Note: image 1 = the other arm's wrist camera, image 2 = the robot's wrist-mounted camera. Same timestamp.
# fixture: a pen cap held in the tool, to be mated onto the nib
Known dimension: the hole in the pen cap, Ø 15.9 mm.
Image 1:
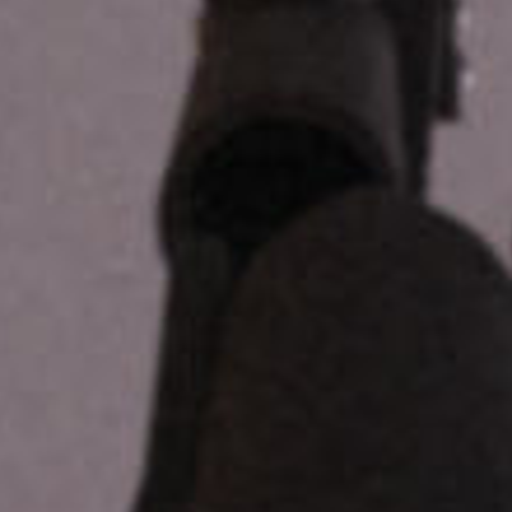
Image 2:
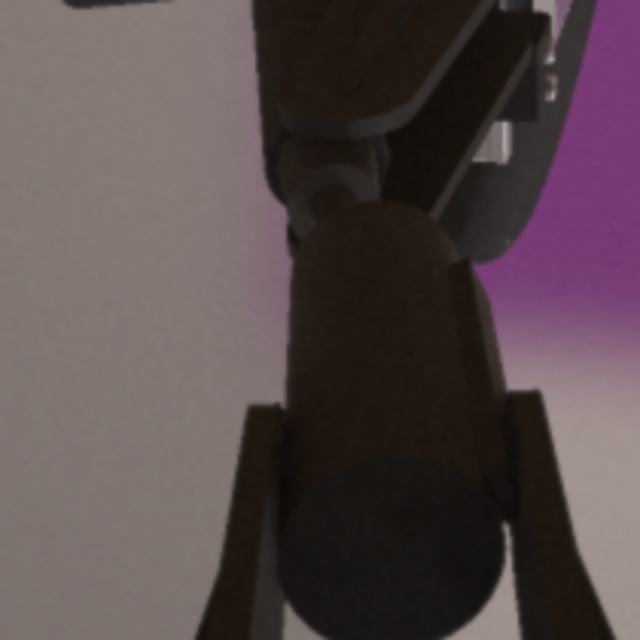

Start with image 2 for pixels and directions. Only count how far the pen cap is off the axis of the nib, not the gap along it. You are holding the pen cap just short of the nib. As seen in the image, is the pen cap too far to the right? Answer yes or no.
Yes

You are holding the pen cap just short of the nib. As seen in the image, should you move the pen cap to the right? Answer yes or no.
No

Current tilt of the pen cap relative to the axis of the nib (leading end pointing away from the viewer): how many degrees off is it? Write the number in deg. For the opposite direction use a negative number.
0

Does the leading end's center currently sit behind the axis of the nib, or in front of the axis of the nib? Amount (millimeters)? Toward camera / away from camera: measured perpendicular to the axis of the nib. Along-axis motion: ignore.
6.7 mm in front
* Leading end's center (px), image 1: [280, 217]
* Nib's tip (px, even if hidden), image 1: [371, 250]
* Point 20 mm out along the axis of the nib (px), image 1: [368, 181]
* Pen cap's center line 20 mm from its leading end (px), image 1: [288, 141]
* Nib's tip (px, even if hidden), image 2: [339, 240]
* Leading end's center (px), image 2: [375, 276]
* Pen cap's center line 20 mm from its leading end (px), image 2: [381, 380]
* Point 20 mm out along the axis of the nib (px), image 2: [354, 324]
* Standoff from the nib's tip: 21.7 mm
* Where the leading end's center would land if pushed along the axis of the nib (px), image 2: [357, 189]
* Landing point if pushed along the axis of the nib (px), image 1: [272, 298]

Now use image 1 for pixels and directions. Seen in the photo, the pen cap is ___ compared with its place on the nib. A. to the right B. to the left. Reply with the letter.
B
